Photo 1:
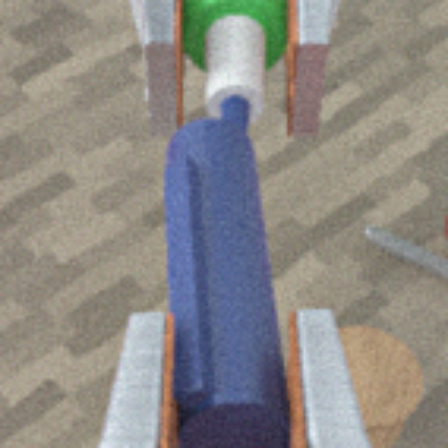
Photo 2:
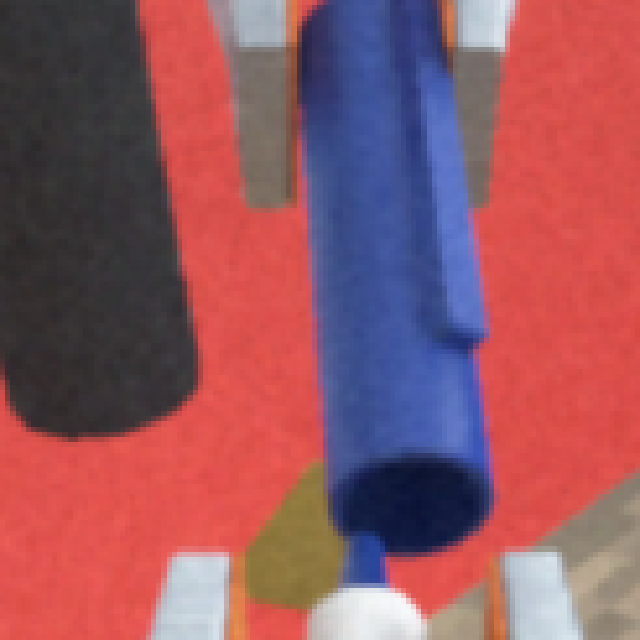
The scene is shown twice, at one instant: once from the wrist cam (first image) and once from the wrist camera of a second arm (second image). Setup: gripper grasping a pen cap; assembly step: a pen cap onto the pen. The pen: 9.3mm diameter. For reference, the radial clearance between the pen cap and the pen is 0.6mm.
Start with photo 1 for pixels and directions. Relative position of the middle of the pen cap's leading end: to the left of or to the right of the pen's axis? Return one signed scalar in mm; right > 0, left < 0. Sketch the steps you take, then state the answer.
Leading end at (210, 156), pen at (235, 154)
Gap along the axis ≈ 2.3 mm
Pushed straight on, it lands at (210, 144)
Its miss has a component of 25.0 px left
Scale that way ≈ 7.03 px/mm
Offset = 25.0 / 7.03 = 3.6 mm
Answer: -3.6
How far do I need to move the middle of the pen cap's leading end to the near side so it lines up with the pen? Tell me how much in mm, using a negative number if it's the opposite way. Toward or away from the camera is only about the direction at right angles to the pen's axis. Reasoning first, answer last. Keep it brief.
Photo 1: leading end at (210, 156), pen at (235, 154)
Photo 2: leading end at (412, 507), pen at (364, 547)
Let g be the gap along the axis, d the offset away from photo 1's camera, and s the offset to the right in photo 1
s ≈ -3.6 mm
In photo 1 it looks 0.2 mm out along the axis: 0.71 g + 0.71 d + 0.01 s = 0.2
In photo 2 it looks 2.9 mm out along the axis: 0.62 g - 0.78 d = 2.9
Solving: g = 2.3 mm, d = -1.9 mm
Answer: -1.9
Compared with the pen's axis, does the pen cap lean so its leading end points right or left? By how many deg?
left, 4°
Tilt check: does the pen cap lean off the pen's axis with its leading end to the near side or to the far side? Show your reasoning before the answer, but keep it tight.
If it were straight, the pen cap would be seen about 45° from end-on
It's seen about 33° from end-on
Its back end leans 45 - 33 = 12° to the near side, so its leading end points to the far side
Answer: far side
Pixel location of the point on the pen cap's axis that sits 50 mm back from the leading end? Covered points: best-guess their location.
(233, 410)
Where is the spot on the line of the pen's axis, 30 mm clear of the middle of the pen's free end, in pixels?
(235, 323)
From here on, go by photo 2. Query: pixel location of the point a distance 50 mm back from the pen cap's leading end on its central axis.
(366, 82)
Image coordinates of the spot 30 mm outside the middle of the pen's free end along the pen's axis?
(363, 328)
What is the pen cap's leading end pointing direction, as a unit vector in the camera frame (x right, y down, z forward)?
[0.05, 0.83, -0.56]
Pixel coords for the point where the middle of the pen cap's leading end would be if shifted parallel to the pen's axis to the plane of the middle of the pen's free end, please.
(412, 526)
